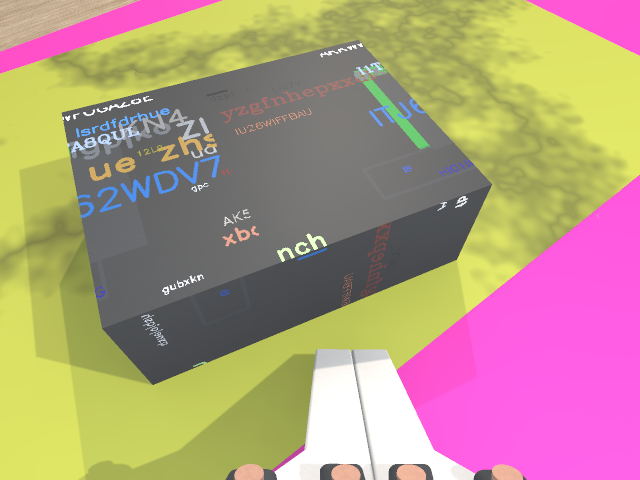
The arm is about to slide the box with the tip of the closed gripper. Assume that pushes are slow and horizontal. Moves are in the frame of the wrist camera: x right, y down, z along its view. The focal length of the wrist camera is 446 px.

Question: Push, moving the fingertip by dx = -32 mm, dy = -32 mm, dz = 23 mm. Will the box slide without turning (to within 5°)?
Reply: No
